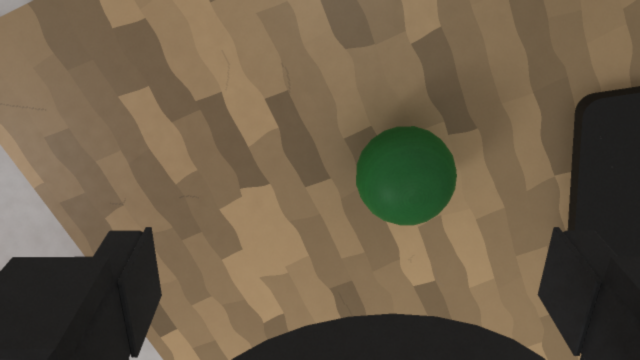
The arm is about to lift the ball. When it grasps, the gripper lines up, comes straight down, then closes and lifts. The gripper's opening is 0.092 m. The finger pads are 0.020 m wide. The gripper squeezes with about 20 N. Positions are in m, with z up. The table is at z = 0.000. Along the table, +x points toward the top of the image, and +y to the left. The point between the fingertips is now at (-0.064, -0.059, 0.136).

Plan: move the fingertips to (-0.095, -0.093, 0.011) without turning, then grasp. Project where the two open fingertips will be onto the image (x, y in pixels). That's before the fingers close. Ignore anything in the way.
(307, 161) and (501, 162)

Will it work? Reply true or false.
true

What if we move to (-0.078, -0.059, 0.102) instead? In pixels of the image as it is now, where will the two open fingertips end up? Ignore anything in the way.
(192, 235) and (493, 235)

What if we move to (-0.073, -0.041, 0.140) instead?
(83, 307) and (472, 306)

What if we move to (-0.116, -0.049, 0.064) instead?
(195, 266) and (426, 266)

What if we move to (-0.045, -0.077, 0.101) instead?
(245, 132) and (573, 134)

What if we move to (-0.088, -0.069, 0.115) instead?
(222, 289) and (536, 288)

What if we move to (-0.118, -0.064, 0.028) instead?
(244, 224) and (443, 225)

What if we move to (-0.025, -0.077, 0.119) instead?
(233, 82) and (624, 85)
